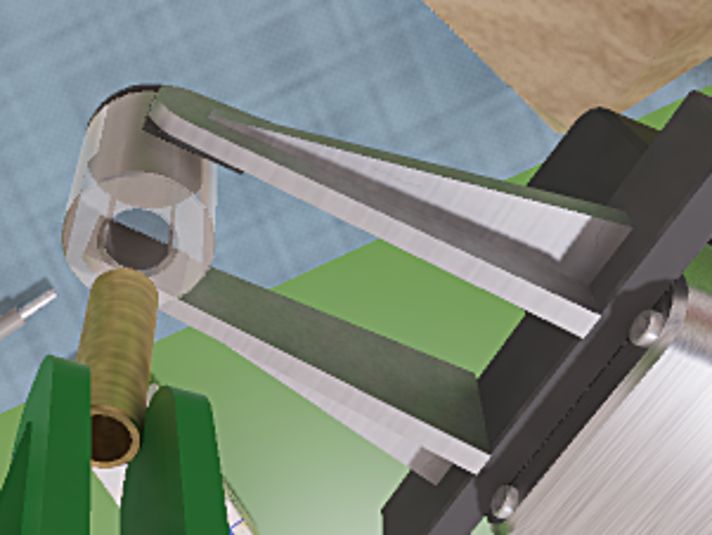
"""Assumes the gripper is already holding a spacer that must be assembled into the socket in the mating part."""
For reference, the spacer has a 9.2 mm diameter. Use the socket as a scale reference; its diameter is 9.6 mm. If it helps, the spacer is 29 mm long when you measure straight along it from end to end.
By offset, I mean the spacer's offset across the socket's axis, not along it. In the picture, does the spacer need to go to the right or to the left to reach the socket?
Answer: It needs to go to the right.
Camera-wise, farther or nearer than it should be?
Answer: Farther
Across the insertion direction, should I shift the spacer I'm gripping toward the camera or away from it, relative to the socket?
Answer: I should shift it toward the camera.
